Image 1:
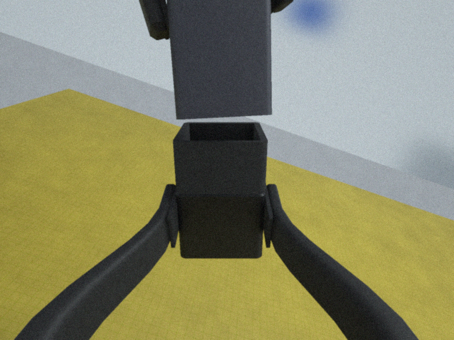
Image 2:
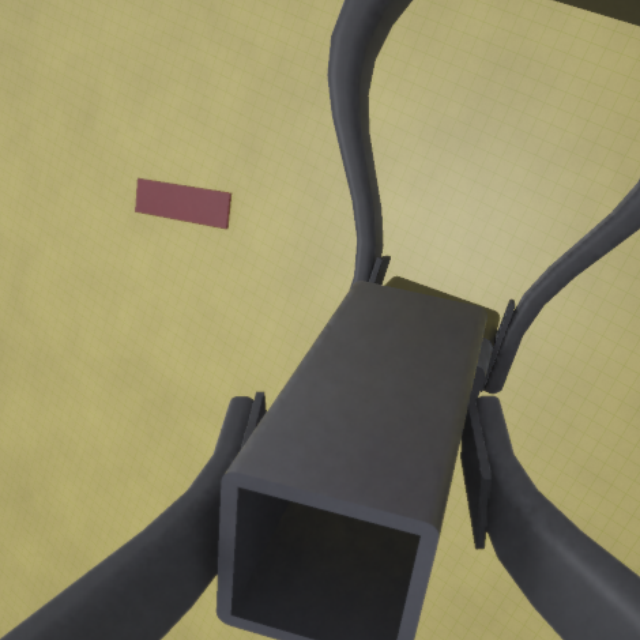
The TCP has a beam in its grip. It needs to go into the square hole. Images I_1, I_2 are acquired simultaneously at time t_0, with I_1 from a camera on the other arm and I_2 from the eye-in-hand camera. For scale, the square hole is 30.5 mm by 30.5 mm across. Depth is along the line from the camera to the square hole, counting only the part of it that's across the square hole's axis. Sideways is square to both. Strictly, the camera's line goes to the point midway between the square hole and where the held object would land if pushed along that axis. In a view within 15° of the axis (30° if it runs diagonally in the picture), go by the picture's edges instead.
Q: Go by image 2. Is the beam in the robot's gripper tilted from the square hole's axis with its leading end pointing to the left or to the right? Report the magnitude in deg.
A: 4° left
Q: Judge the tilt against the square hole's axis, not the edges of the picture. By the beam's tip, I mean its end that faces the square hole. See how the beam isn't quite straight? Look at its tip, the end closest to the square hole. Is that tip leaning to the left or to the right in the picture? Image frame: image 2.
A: Left
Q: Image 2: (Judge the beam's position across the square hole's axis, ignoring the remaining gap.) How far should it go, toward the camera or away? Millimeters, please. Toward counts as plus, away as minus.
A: -18 mm
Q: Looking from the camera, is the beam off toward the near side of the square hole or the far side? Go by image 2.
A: Near side
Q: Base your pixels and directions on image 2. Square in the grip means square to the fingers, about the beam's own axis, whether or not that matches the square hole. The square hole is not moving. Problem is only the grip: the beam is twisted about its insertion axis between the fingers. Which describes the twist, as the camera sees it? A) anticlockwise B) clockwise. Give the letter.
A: B
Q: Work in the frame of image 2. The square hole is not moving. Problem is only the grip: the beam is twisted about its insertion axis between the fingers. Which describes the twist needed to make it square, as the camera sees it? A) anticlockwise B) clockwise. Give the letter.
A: A
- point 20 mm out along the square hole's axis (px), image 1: (220, 81)
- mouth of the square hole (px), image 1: (221, 130)
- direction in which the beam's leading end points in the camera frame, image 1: [0.04, 0.97, 0.22]
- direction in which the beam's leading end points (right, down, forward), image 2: [0.23, -0.46, 0.86]
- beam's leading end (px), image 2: (409, 354)
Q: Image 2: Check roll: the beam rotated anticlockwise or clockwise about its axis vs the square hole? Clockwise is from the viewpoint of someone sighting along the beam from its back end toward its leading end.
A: anticlockwise
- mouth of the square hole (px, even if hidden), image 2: (395, 408)
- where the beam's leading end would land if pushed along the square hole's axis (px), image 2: (416, 340)
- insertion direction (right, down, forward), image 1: [0.00, 0.93, 0.36]
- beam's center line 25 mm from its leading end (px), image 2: (385, 411)
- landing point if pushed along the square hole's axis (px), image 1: (221, 142)
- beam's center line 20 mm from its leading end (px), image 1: (218, 55)
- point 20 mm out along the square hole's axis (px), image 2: (377, 442)
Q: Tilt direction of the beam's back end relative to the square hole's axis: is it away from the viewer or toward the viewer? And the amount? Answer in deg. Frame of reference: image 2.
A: 7° away
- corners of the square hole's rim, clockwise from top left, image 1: (189, 123), (254, 123), (260, 140), (179, 140)
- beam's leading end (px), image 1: (220, 115)
